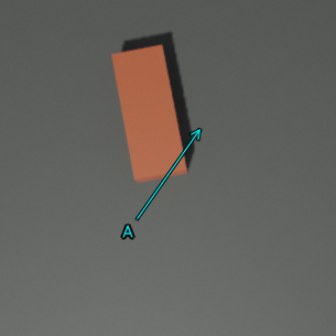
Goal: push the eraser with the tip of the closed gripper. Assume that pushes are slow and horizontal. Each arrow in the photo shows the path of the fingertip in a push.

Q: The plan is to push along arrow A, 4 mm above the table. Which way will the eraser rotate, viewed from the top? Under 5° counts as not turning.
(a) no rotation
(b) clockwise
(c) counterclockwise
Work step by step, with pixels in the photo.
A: The push goes from (137, 218) to (199, 129).
In the photo, it goes mostly up.
The center of mass is at (150, 114).
The push's line passes right of the center of mass.
Pushing up, right of the center of mass, turns it counterclockwise.
Answer: c
